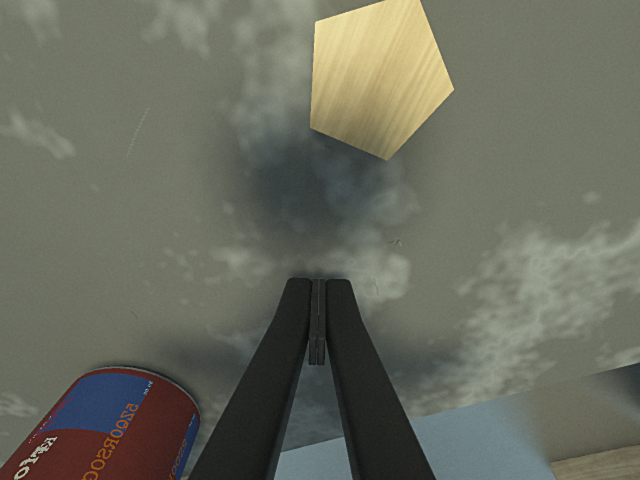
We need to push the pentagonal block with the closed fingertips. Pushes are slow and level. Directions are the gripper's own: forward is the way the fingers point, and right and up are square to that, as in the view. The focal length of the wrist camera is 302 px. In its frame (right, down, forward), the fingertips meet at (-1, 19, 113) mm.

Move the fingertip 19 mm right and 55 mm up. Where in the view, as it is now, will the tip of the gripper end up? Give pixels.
(385, 139)

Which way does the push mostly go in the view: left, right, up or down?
up

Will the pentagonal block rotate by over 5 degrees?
Yes

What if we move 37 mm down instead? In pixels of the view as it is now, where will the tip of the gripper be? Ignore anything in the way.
(316, 360)

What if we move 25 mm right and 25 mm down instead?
(378, 342)

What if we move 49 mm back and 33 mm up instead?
(318, 301)
